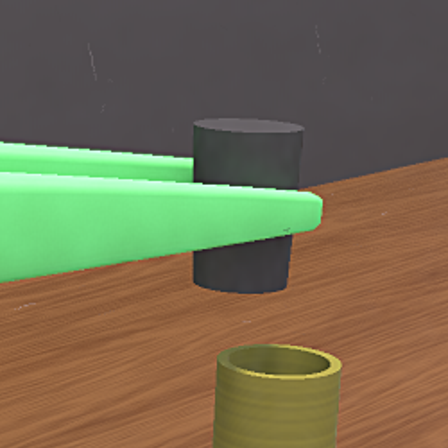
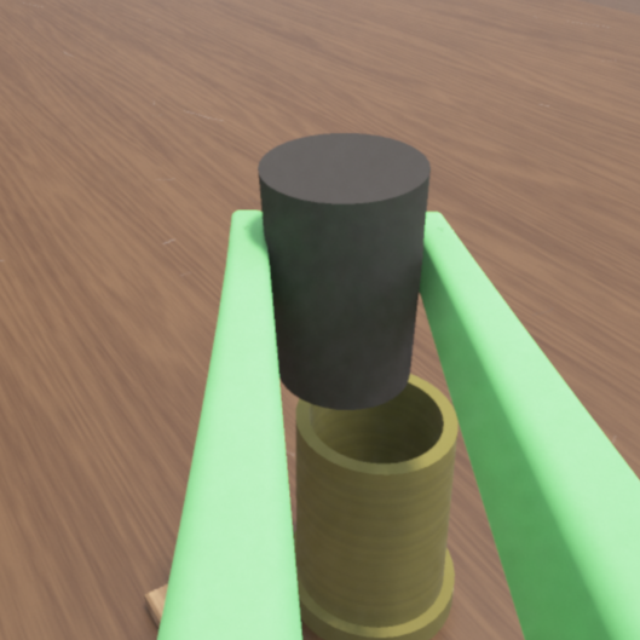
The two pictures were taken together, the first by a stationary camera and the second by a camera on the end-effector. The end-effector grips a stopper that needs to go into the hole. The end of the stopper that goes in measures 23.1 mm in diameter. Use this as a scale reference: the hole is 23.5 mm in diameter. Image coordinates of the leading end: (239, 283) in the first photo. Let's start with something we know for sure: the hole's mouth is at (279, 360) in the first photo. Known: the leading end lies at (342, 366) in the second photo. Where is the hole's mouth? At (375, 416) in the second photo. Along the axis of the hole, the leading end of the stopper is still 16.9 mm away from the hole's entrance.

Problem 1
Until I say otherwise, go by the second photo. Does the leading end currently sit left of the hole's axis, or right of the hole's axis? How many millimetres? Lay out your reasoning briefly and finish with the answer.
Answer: Leading end at (342, 366), hole at (375, 416)
Gap along the axis ≈ 16.9 mm
Pushed straight in, it lands at (341, 447)
Its miss has a component of 33.5 px left
Scale that way ≈ 5.86 px/mm
Offset = 33.5 / 5.86 = 5.7 mm
=> Left, 5.7 mm
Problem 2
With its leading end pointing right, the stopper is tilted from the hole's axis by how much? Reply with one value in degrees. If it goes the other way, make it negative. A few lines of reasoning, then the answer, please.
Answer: Leading end at (342, 366)
30 mm back along its center line: (343, 200)
If it were straight, that would be at (346, 200)
The difference has a component of 3.7 px left
At about 6.91 px/mm, that's 3.7 / 6.91 = 0.5 mm
Its back end leans asin(0.5 / 30) = 1° that way, so its leading end points right
=> 1
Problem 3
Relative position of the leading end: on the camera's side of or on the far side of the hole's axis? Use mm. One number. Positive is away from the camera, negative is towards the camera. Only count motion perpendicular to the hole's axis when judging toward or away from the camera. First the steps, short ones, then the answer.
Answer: The second photo: leading end at (342, 366), hole at (375, 416)
The first photo: leading end at (239, 283), hole at (279, 360)
Let g be the gap along the axis, d the offset away from the second photo's camera, and s the offset to the right in the second photo
s ≈ -5.7 mm
In the second photo it looks 7.2 mm out along the axis: 0.76 g + 0.65 d + 0.01 s = 7.2
In the first photo it looks -9.9 mm across the axis (right is positive): 0.94 d + 0.34 s = -9.9
Solving: g = 16.8 mm, d = -8.5 mm
=> -8.5
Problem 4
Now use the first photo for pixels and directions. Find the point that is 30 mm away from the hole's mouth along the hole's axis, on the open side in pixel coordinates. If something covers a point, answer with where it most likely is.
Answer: (287, 231)
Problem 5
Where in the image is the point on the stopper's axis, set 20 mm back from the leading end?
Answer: (244, 195)
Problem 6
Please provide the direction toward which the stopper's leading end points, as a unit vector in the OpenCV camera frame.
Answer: [-0.04, 0.97, 0.26]
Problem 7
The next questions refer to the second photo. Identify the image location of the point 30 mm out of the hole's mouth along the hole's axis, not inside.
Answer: (382, 270)
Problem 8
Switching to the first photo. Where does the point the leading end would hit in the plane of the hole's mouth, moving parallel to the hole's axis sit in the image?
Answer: (235, 355)
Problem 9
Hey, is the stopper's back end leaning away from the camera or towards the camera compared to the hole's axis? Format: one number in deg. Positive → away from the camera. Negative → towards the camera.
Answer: 1
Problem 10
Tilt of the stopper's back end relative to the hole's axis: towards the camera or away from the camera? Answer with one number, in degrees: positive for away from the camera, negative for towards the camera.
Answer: 1
